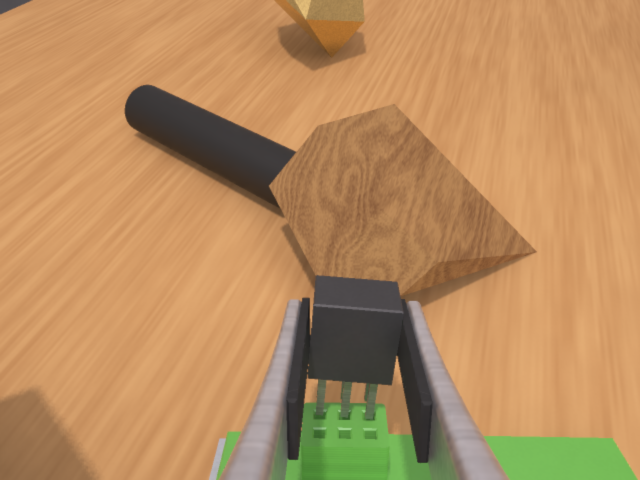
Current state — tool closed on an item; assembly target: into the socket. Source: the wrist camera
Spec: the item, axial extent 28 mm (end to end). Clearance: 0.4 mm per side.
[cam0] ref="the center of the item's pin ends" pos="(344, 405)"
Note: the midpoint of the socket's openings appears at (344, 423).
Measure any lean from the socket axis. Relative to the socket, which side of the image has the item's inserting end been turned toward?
Left

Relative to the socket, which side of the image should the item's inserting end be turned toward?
Right
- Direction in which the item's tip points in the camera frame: [-0.07, 0.90, 0.42]
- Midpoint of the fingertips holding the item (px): (353, 321)

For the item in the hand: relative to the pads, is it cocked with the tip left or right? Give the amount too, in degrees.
5° left
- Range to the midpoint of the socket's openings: 11.7 cm
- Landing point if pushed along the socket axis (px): (344, 411)
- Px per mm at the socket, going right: 4.9
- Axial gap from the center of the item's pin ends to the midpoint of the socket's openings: 1 mm

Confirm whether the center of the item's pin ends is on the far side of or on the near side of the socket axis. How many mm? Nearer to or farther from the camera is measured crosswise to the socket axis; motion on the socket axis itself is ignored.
4 mm to the far side
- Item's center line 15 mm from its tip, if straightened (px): (345, 346)
